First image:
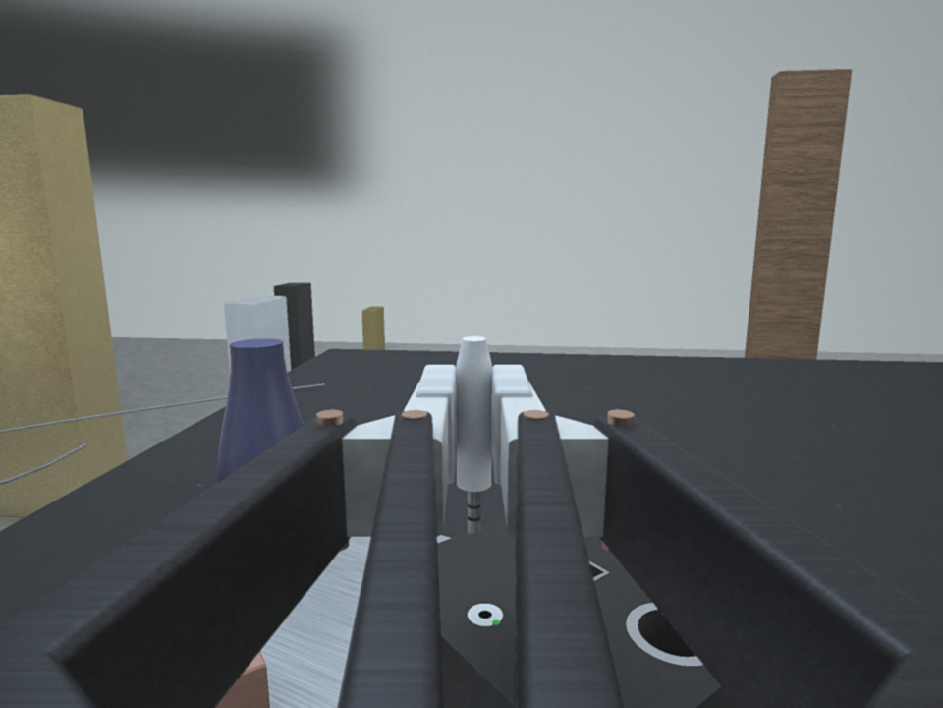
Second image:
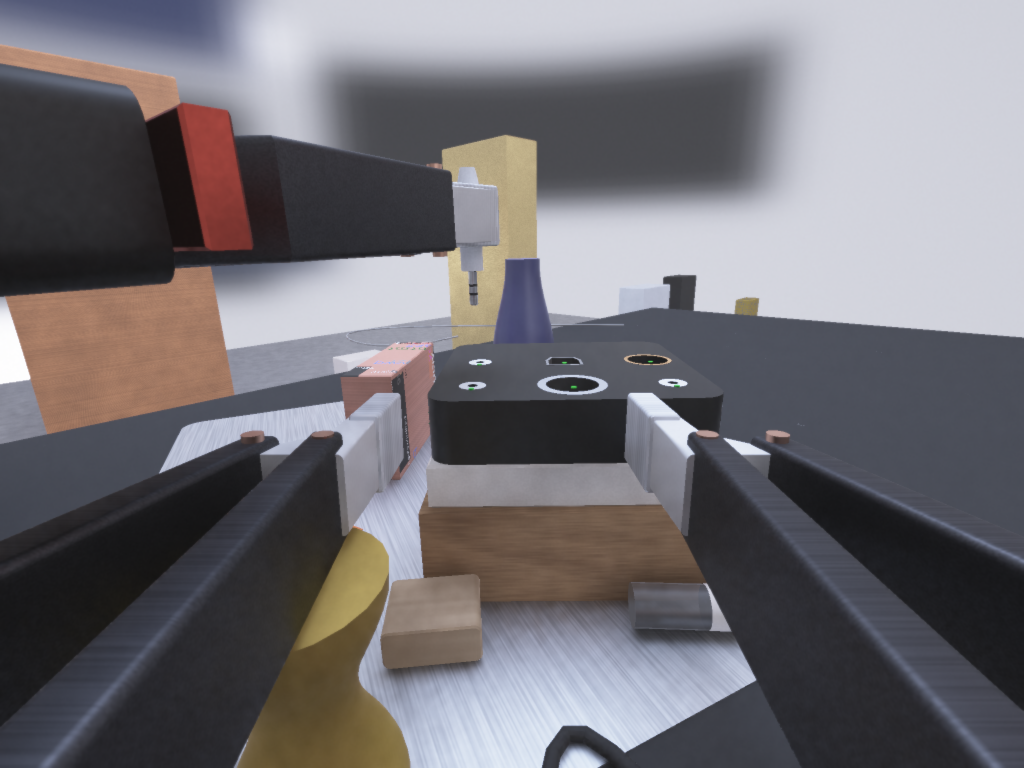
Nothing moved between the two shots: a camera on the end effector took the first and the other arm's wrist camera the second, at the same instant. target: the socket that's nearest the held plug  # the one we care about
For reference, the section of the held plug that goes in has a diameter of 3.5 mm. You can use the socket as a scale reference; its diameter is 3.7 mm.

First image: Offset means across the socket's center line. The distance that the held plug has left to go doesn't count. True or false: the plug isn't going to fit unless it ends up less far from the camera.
True

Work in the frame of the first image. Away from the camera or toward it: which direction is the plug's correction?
Toward the camera.

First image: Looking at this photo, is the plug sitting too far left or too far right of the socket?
It's sitting too far left.

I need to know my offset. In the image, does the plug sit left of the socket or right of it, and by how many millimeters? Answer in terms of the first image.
Left of it, 3.1 mm
